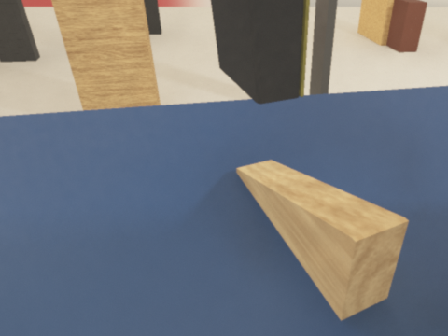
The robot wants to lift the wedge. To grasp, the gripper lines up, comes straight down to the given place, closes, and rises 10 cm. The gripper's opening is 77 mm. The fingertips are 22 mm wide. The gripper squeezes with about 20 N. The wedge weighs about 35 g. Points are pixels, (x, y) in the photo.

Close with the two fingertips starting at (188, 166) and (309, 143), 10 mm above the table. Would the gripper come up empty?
Yes
